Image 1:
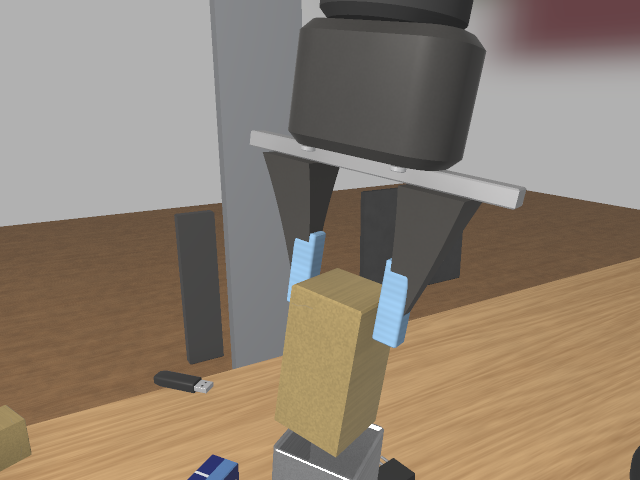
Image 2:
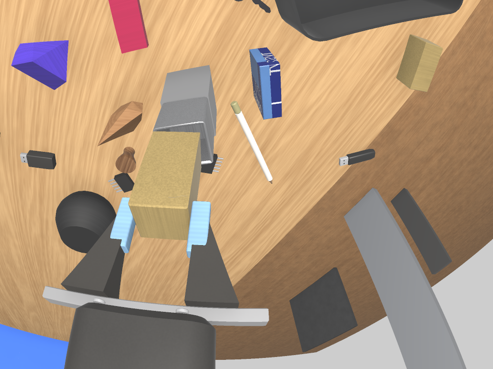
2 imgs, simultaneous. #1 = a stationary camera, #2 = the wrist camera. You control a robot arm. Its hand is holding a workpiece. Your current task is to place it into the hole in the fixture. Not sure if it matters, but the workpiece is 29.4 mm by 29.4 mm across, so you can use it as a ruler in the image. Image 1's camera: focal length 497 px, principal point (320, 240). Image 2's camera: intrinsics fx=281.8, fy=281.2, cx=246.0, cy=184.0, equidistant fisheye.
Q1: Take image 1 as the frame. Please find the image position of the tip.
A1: (325, 421)

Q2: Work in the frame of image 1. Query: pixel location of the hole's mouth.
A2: (330, 437)

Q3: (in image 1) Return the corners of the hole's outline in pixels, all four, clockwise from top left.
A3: (314, 404), (378, 428), (350, 476), (279, 446)

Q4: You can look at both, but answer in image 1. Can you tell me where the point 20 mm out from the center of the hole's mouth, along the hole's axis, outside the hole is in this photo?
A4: (334, 396)

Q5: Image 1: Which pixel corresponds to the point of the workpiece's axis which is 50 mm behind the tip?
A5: (344, 308)

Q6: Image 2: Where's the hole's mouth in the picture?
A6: (183, 146)

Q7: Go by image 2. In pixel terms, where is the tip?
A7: (178, 149)

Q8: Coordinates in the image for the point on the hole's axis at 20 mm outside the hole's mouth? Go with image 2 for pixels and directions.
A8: (180, 165)

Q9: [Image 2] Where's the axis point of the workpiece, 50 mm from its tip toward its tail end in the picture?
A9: (164, 211)

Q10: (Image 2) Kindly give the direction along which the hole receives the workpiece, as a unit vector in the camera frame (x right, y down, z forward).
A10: [-0.07, -0.70, 0.71]

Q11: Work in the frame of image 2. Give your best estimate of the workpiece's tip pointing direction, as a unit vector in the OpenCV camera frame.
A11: [-0.02, -0.73, 0.68]

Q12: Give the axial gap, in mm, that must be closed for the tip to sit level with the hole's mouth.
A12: 13 mm

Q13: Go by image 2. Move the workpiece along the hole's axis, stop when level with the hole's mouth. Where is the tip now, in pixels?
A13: (180, 137)

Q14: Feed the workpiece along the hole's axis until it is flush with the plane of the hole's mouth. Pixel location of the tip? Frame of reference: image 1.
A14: (323, 449)

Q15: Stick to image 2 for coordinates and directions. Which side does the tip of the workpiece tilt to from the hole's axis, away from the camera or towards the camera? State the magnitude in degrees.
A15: towards, 3°

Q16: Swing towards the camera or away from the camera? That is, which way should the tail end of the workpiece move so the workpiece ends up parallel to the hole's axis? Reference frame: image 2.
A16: towards

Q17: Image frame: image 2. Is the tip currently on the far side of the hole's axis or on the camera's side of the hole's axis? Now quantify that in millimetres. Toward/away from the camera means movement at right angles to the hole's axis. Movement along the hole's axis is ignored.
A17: camera's side, 7 mm

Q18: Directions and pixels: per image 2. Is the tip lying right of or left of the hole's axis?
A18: left

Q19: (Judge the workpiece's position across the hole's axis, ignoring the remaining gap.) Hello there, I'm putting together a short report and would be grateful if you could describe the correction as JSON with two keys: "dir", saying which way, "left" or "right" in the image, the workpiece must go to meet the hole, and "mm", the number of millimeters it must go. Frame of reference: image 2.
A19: {"dir": "right", "mm": 3}

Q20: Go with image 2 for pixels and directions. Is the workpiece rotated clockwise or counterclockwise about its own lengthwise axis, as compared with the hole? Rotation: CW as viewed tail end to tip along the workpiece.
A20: clockwise

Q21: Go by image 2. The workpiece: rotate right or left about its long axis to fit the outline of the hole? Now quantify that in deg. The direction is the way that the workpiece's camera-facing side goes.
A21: left, 10°

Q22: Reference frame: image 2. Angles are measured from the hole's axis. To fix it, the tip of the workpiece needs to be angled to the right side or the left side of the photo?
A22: It needs to be angled to the left side.

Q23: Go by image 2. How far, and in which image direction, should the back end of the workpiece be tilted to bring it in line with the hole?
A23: 2° to the right
